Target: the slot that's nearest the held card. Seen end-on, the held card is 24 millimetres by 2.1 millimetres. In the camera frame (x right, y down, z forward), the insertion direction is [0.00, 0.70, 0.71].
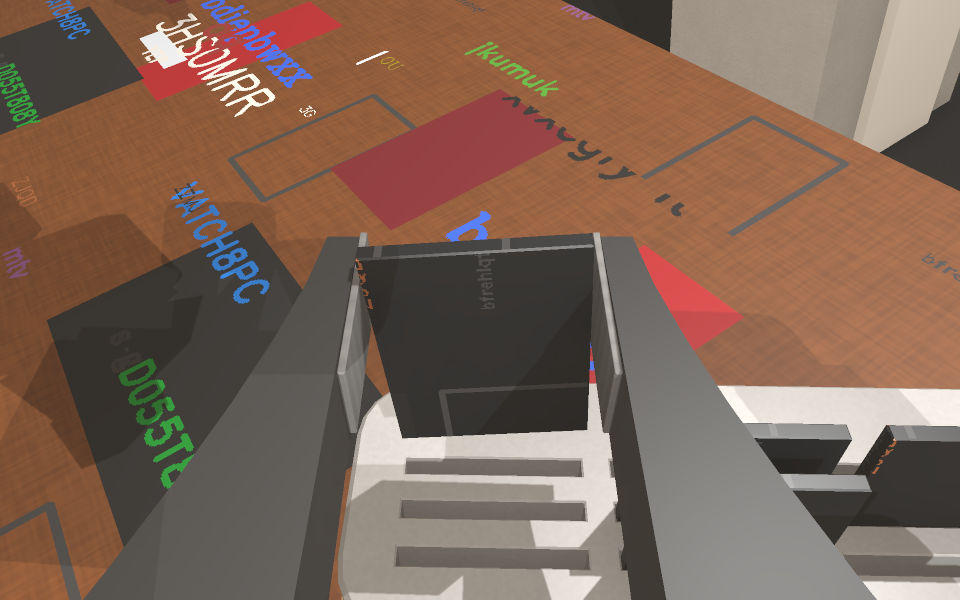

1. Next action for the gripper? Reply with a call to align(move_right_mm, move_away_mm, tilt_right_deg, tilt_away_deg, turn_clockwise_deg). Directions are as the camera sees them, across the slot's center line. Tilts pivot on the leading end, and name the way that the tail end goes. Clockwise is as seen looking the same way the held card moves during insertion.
align(0.0, 0.0, 5, 0, 1)
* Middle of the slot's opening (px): [493, 466]
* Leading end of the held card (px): [494, 428]
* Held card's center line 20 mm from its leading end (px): [482, 325]
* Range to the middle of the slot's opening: 10.9 cm
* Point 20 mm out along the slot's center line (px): [495, 375]
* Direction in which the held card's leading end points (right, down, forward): [0.08, 0.69, 0.72]
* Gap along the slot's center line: 9 mm
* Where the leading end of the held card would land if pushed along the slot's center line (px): [493, 466]
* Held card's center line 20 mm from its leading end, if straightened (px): [496, 324]
